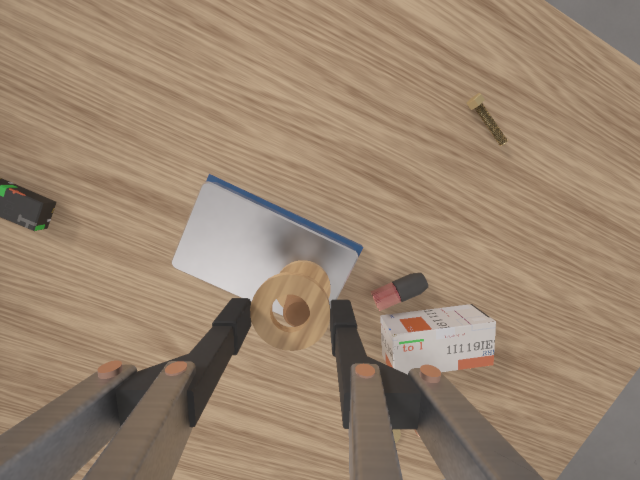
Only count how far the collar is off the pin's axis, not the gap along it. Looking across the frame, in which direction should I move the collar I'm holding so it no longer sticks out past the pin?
To the right.
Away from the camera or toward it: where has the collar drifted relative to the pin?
Toward it
